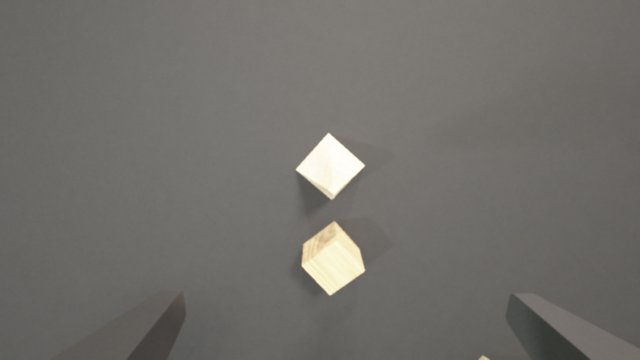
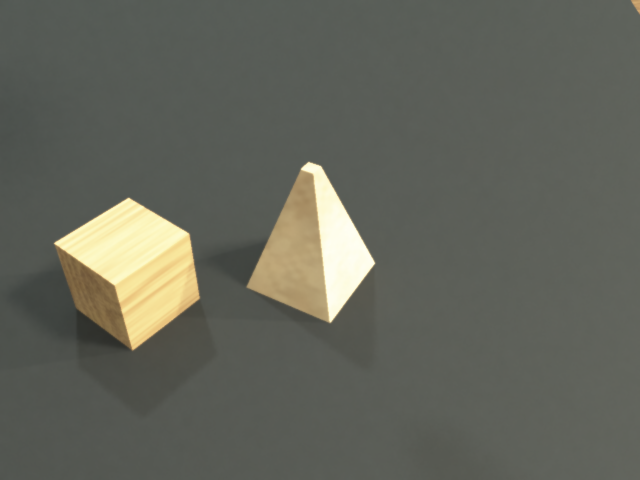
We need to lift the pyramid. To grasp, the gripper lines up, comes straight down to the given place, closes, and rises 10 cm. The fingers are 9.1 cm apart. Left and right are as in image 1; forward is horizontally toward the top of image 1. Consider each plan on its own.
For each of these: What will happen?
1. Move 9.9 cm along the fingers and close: It slips out as the fingers close.
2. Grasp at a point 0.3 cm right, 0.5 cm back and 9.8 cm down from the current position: It slips out as the fingers close.
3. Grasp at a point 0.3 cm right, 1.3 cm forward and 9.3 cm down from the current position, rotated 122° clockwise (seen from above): It's held firmly, and lifts cleanly.
